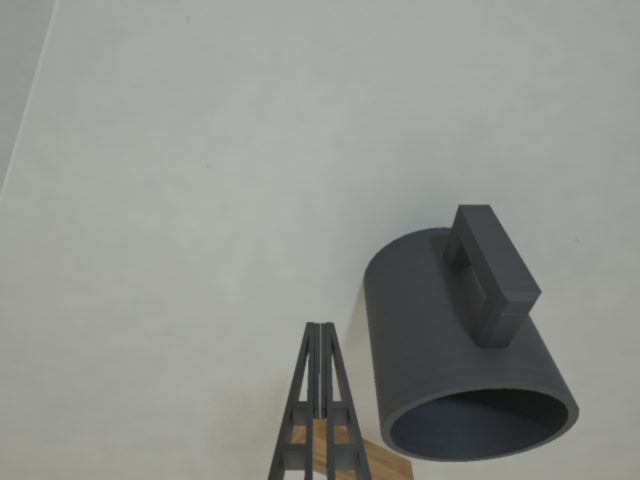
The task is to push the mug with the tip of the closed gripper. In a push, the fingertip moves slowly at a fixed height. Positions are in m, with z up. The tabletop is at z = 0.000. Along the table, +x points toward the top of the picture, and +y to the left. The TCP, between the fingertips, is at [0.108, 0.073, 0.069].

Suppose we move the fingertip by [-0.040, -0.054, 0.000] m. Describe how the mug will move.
It slides along with almost no turn.
